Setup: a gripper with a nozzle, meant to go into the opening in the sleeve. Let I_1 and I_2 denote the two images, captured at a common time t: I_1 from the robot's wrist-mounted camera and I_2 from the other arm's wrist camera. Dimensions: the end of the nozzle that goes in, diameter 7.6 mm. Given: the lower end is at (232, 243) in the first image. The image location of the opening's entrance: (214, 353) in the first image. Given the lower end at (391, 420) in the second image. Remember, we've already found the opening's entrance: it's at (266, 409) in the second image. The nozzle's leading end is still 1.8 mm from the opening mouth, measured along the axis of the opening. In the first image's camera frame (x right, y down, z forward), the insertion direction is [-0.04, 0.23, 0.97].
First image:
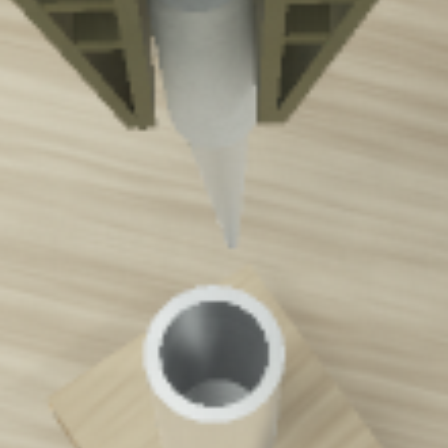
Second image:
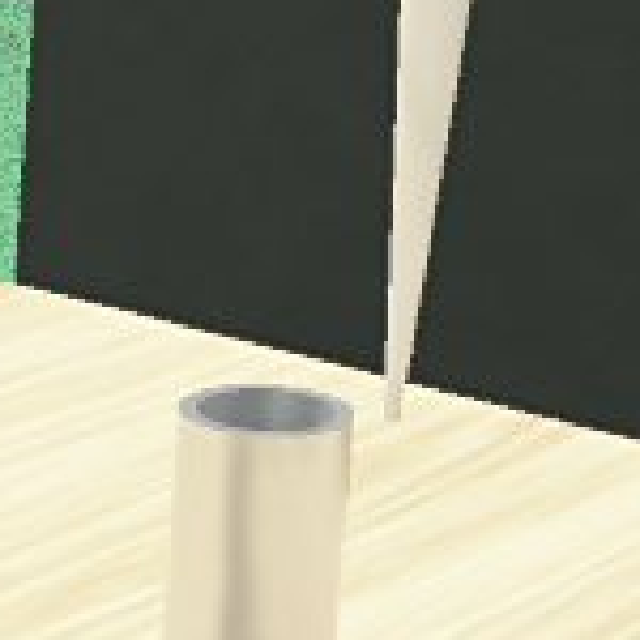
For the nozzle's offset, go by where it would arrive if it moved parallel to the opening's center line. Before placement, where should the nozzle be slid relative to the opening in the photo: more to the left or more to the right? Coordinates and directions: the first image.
It should be slid more to the left.

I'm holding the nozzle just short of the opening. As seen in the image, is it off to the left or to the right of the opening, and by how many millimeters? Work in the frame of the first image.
To the right, 2.2 mm

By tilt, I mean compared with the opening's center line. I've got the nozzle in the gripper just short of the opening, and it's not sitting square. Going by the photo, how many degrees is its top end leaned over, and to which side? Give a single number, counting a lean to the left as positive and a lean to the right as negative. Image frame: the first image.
2°

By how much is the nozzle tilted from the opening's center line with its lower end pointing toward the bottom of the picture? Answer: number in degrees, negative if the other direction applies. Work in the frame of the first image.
1

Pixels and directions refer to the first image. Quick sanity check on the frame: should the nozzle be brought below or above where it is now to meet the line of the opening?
Below

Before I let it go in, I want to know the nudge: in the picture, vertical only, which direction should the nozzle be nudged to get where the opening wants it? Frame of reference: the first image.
Down

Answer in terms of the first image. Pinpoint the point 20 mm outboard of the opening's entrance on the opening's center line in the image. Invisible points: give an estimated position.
(212, 315)

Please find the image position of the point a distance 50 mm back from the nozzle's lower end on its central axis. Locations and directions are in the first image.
(213, 101)

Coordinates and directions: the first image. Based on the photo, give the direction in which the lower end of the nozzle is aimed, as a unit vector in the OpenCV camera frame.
[-0.01, 0.24, 0.97]

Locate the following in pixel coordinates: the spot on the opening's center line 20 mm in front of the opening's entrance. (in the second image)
(281, 216)

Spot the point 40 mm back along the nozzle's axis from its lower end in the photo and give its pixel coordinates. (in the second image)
(433, 23)

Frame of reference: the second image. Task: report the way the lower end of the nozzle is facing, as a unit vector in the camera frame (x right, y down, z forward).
[-0.11, 0.99, 0.05]

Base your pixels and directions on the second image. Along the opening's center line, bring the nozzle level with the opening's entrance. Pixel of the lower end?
(390, 437)

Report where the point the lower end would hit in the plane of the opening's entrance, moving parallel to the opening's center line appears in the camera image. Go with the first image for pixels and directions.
(232, 247)

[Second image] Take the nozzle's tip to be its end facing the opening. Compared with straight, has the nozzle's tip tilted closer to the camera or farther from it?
Closer to the camera.
